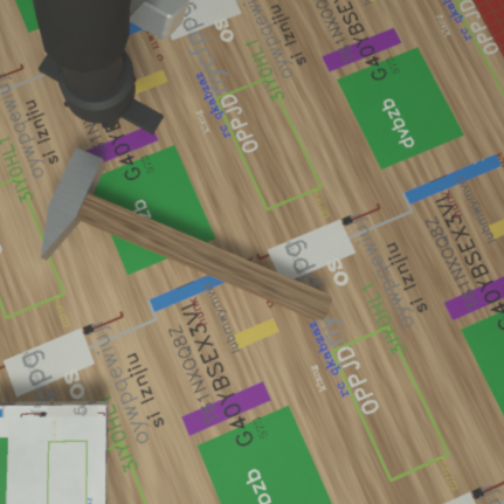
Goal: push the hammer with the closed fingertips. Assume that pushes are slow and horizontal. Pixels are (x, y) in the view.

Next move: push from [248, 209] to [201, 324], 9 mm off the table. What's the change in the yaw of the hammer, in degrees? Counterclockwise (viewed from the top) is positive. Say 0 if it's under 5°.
-28
